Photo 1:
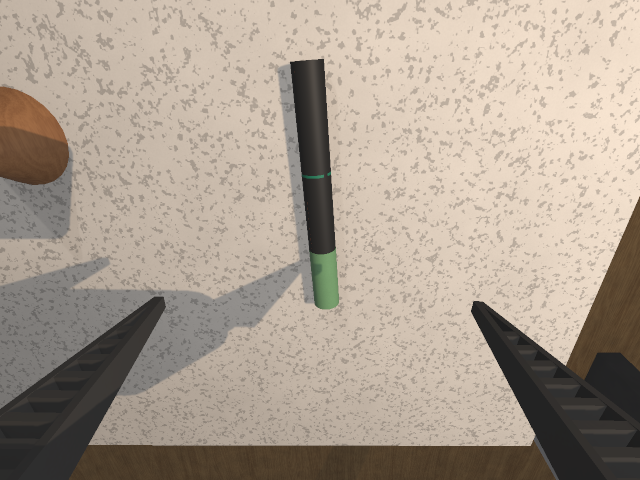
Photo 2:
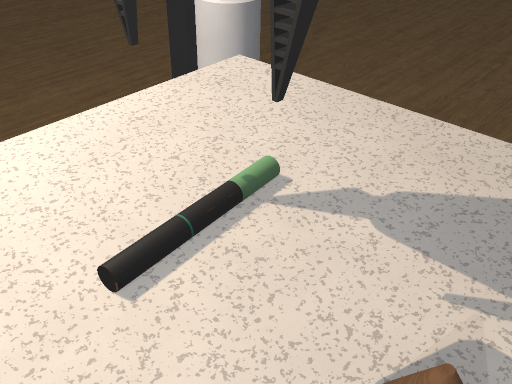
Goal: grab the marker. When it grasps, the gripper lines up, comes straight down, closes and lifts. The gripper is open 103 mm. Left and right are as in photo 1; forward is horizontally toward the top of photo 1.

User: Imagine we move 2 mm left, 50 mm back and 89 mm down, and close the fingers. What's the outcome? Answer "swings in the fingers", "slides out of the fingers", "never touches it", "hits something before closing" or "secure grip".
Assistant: secure grip
